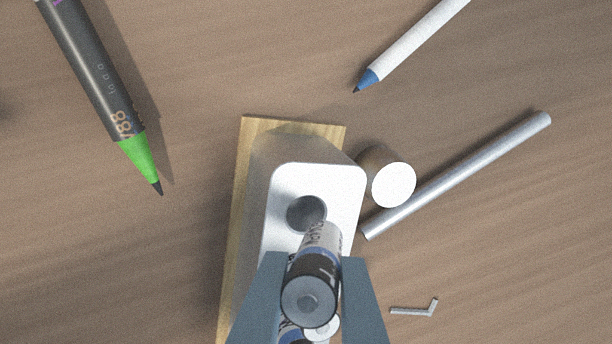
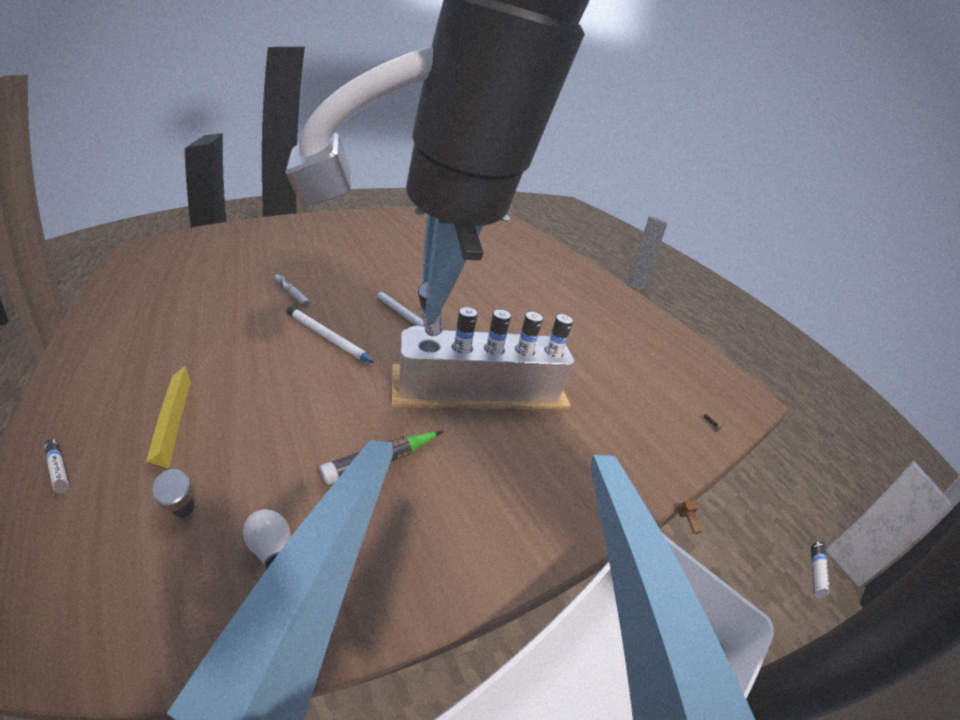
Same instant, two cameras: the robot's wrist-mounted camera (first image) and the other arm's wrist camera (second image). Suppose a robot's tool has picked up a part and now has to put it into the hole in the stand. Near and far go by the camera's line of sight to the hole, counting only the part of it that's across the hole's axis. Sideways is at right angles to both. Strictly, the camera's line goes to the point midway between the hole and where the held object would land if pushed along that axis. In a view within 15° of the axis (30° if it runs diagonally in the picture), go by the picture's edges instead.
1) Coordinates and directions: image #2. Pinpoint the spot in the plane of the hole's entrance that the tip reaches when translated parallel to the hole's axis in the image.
(432, 344)

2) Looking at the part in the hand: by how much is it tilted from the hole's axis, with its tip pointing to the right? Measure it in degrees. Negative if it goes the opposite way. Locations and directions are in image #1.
+13

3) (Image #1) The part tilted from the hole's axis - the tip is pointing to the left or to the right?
Right

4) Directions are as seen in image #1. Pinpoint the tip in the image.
(323, 238)

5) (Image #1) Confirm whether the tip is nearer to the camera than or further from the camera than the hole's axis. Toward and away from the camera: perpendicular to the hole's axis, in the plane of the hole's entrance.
Further

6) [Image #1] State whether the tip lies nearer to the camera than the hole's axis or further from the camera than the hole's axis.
Further

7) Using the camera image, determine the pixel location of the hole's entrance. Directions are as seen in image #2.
(429, 345)

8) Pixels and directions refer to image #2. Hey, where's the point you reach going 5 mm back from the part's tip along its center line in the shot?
(433, 325)

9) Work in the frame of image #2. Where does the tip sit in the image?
(433, 328)

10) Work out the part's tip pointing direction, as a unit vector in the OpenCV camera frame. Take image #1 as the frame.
[0.13, -0.11, 0.99]

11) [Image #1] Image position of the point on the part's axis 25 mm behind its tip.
(317, 263)

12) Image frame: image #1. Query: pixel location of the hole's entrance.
(306, 215)

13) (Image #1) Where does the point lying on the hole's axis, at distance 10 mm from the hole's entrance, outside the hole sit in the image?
(314, 227)

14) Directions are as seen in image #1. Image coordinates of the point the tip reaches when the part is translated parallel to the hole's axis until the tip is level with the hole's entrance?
(311, 220)

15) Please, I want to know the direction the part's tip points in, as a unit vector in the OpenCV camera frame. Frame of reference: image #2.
[-0.03, 0.44, 0.90]

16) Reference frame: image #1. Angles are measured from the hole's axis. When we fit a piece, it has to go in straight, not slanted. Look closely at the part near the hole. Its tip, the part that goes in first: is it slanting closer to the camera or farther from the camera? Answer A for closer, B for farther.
B

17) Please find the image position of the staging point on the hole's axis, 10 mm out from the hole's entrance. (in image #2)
(430, 335)

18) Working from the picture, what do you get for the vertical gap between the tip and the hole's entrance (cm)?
1.41

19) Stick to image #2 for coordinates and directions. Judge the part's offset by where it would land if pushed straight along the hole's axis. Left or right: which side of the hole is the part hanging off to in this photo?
right
